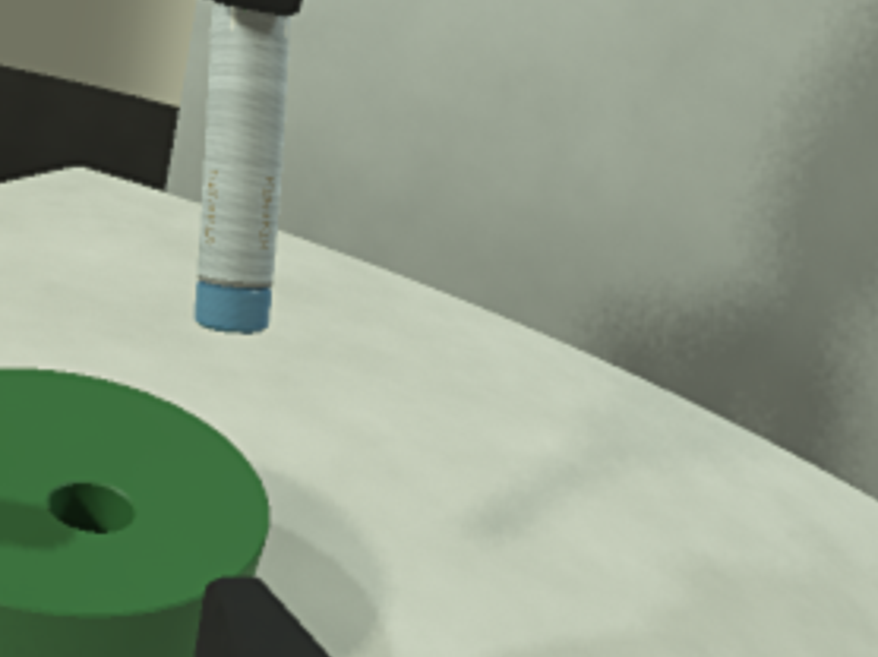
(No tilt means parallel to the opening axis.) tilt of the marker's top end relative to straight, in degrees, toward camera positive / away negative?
-12°
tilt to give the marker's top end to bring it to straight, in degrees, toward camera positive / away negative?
+12°
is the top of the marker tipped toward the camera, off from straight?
no
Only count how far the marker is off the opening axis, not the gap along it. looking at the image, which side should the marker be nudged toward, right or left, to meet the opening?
left
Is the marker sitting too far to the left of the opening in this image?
No
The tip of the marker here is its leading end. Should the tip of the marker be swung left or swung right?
It should be swung left.
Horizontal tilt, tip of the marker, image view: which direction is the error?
Right
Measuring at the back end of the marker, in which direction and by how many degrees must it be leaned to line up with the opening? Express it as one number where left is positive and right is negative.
-7°
